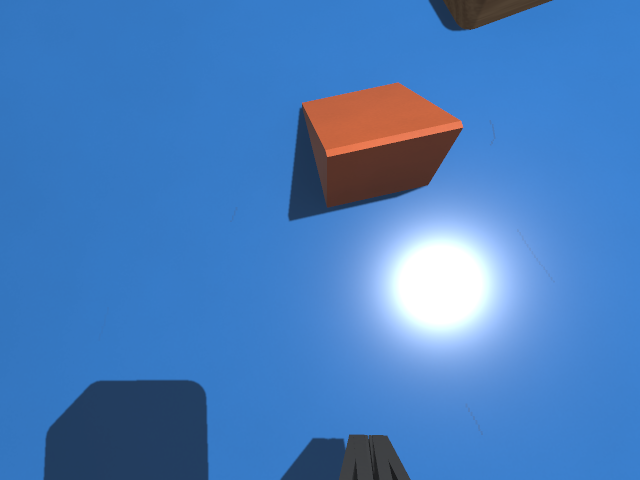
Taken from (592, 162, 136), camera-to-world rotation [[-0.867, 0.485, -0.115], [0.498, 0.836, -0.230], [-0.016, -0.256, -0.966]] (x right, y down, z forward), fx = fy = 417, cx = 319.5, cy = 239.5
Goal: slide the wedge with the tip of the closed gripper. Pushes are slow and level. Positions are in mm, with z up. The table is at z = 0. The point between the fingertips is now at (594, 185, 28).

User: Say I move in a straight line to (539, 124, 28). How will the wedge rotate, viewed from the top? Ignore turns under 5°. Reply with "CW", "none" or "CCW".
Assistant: CCW

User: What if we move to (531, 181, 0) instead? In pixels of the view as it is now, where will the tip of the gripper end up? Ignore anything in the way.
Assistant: (519, 306)

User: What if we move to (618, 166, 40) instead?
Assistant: (226, 429)

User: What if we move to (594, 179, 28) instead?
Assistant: (353, 417)

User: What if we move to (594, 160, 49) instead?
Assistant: (311, 345)

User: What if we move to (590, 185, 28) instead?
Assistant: (379, 434)

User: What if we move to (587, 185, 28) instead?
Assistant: (390, 428)
